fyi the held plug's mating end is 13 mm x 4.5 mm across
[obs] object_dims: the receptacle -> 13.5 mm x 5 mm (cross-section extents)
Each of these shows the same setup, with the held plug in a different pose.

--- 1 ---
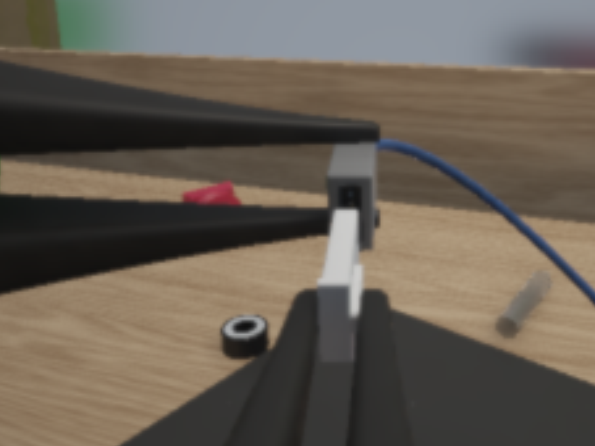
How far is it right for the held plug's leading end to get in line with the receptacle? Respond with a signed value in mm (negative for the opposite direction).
0.0
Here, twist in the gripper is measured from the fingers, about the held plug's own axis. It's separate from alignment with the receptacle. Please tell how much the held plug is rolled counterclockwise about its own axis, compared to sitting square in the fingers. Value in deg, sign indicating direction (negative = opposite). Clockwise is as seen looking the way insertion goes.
0
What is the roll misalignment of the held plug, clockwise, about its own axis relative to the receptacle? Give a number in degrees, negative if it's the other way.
0
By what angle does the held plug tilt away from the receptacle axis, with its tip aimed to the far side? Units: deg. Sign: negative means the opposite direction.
0
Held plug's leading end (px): x=346, y=238

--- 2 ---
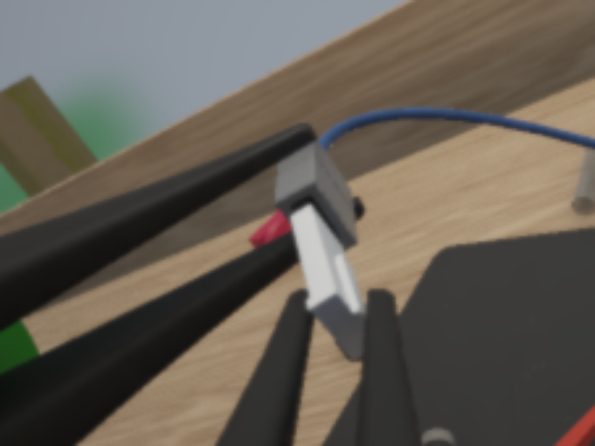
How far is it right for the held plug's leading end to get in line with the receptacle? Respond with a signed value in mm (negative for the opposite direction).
0.1
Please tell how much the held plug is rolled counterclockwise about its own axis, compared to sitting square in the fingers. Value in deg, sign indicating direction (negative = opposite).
27
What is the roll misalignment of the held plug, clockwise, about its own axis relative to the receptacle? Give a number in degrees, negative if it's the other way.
1
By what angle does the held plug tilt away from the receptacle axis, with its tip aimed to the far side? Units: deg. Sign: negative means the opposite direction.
-3
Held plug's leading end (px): x=317, y=232

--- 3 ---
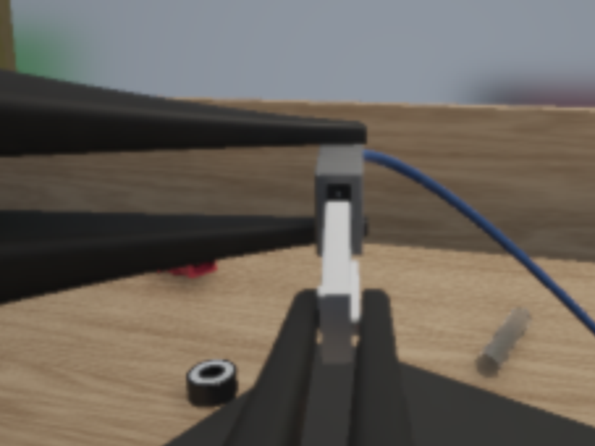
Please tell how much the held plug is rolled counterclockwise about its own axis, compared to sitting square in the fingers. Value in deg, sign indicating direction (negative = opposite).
-1
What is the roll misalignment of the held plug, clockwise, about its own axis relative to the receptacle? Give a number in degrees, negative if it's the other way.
-1
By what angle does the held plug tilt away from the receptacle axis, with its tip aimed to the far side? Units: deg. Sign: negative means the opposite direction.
-11
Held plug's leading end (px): x=338, y=229

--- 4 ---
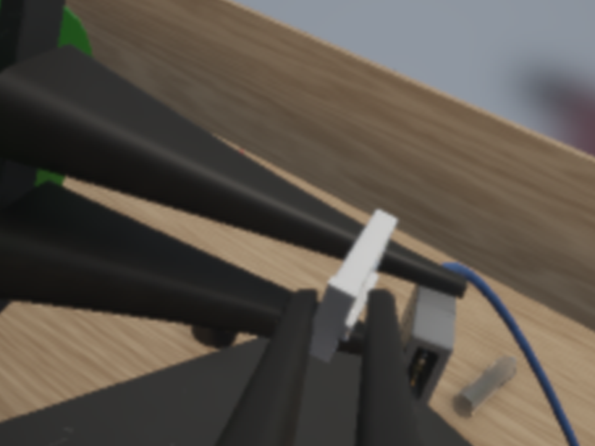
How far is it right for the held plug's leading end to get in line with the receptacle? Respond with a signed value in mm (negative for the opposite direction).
13.4
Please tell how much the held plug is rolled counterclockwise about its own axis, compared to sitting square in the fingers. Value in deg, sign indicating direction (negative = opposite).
-21
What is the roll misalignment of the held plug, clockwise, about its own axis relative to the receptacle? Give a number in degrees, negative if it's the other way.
2
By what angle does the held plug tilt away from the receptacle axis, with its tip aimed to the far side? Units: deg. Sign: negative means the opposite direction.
-2
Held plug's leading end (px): x=376, y=239

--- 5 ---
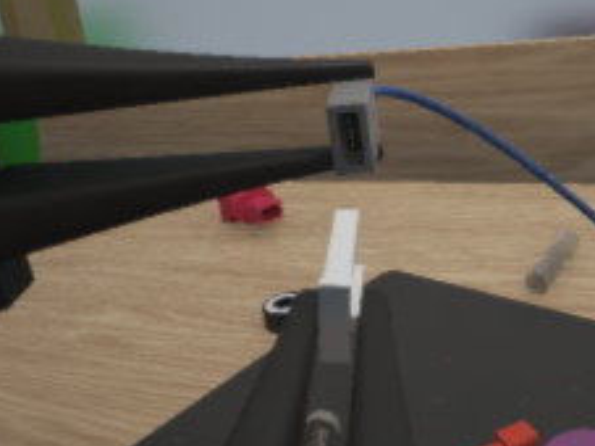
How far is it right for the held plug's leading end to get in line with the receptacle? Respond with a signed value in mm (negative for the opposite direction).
-3.0
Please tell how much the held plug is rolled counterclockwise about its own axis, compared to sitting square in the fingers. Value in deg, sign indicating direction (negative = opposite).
-2
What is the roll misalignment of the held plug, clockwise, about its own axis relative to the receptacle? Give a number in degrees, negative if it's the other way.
8
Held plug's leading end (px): x=346, y=238

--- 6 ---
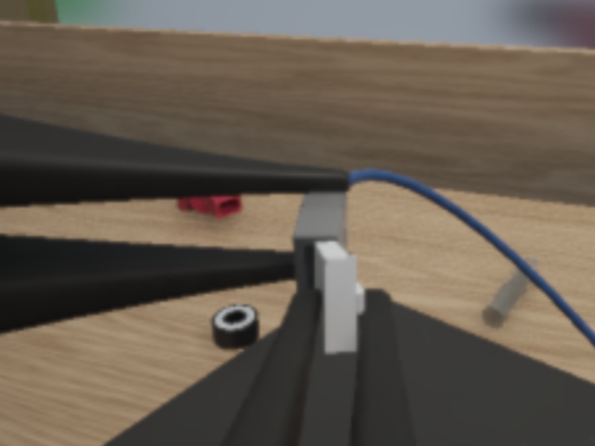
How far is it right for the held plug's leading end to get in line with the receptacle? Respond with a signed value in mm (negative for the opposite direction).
-1.8
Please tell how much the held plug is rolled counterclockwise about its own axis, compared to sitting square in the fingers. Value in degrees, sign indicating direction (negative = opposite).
0
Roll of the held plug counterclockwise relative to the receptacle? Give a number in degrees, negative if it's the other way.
-3
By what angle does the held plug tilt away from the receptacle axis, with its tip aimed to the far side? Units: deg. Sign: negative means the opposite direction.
29
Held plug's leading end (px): x=325, y=275

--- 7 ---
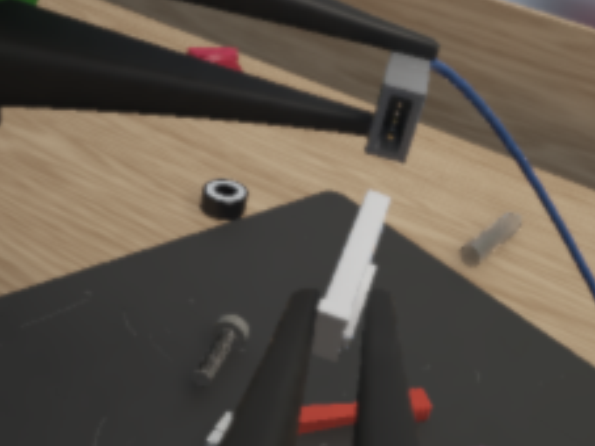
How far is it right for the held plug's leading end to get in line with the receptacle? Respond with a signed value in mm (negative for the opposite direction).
0.4
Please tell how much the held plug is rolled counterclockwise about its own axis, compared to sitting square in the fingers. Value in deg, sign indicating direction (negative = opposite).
-11
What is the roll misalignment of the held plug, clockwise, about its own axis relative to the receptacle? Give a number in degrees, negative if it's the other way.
0
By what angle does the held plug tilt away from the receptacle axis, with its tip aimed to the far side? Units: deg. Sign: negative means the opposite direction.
-16
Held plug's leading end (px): x=373, y=213

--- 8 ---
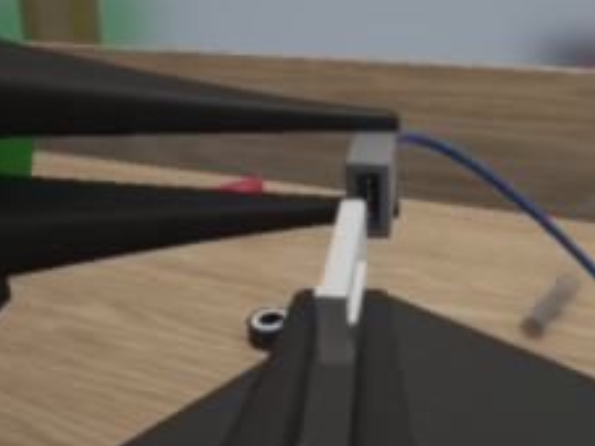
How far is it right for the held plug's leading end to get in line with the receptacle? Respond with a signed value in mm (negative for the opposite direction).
1.6
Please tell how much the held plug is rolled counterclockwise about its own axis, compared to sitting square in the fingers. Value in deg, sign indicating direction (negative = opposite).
1
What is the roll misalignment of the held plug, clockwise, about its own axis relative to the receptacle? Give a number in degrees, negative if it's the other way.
0
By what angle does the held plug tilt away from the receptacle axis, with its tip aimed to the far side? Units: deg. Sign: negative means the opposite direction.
-8
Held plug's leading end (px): x=354, y=227
